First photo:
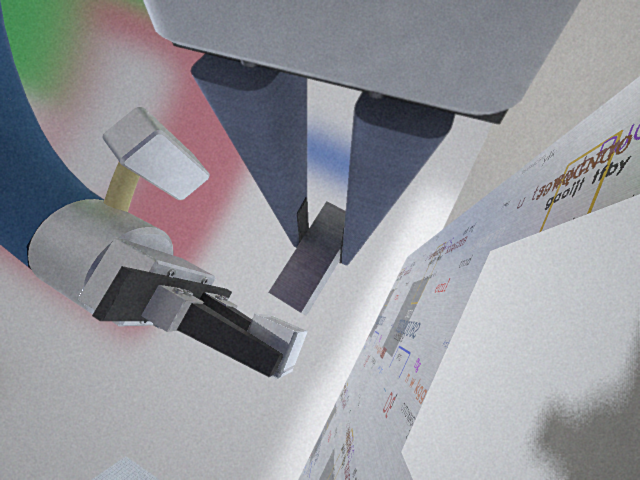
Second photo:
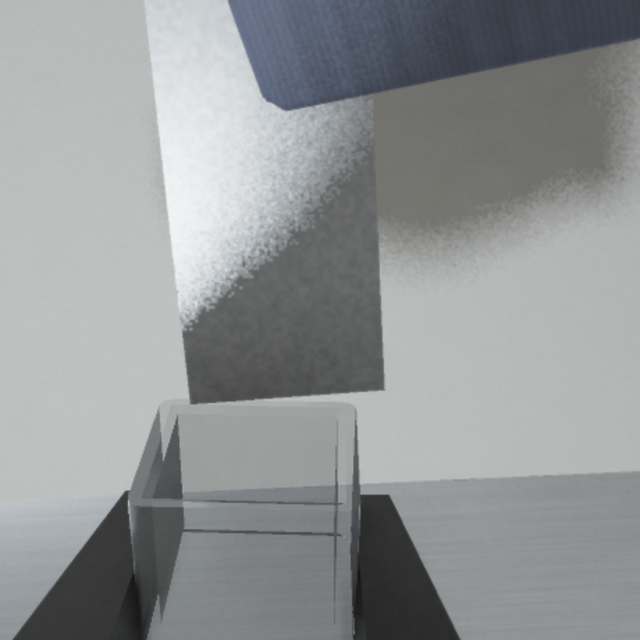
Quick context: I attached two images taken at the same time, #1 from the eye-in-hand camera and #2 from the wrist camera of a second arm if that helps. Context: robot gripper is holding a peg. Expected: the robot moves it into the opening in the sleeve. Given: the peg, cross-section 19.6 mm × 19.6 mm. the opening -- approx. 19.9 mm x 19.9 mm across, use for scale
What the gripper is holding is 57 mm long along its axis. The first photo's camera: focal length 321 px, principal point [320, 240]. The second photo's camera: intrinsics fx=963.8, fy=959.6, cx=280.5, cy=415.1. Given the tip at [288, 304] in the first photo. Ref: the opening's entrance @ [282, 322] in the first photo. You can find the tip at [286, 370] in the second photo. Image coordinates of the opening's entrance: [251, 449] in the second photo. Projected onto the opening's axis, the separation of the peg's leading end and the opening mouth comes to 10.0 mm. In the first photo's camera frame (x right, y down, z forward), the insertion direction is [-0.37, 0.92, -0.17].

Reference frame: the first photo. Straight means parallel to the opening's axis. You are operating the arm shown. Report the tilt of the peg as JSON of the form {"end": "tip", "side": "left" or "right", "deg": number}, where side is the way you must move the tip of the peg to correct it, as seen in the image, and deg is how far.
{"end": "tip", "side": "right", "deg": 10}

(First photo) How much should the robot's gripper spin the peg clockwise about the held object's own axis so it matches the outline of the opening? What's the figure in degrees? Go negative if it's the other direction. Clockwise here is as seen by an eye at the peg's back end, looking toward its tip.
3

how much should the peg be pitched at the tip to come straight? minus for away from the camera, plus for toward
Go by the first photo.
-2°

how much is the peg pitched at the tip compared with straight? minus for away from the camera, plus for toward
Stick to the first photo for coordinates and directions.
+2°

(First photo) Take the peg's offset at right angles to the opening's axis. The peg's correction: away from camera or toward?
Away from the camera.
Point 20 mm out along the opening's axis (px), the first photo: [296, 287]
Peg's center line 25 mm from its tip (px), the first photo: [313, 264]
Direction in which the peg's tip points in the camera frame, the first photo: [-0.52, 0.83, -0.20]
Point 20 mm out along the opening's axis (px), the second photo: [247, 285]
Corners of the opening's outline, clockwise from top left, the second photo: [177, 407], [337, 410], [338, 498], [150, 494]
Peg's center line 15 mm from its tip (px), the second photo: [276, 234]
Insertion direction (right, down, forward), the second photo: [0.00, 0.88, 0.47]
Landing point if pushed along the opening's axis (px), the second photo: [286, 448]
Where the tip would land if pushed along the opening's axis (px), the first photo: [280, 323]

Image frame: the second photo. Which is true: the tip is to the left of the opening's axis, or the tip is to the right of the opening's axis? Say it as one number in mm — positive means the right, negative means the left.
4.1

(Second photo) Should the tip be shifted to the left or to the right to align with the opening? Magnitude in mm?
4.1 mm left
